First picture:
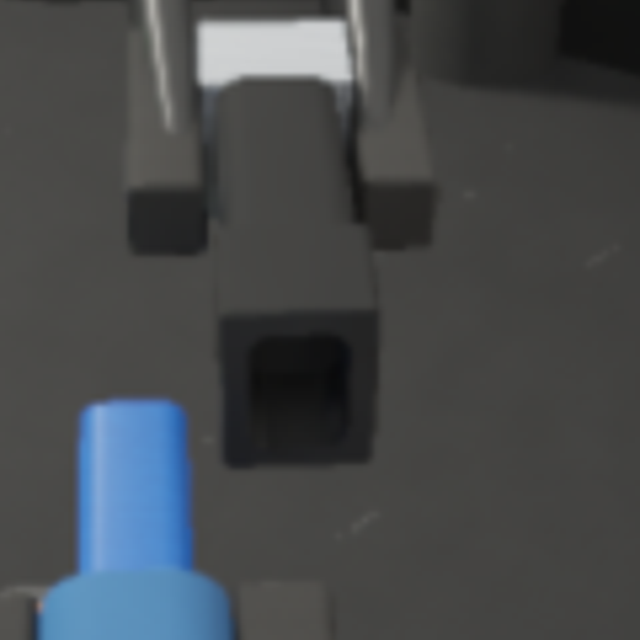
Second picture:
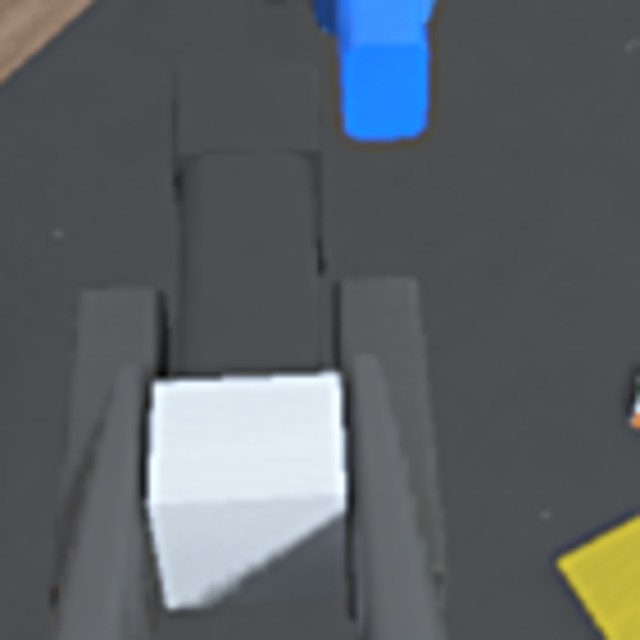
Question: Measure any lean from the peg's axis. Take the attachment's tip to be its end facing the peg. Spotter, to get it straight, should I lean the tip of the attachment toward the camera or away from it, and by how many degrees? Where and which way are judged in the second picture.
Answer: Away from the camera, 2°
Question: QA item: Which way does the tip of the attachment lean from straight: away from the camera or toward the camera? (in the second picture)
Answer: The tip leans 2° toward the camera.
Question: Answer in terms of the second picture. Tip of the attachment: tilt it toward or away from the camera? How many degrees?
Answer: Away, 2°
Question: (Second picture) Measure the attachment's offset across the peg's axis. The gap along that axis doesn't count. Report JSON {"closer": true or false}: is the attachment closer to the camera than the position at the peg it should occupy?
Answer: {"closer": true}
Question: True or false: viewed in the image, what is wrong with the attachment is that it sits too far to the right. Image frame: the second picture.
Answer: False
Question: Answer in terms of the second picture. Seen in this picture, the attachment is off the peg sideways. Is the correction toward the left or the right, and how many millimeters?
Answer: Toward the right, 15.9 mm
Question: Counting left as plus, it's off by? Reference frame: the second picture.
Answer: 15.9 mm
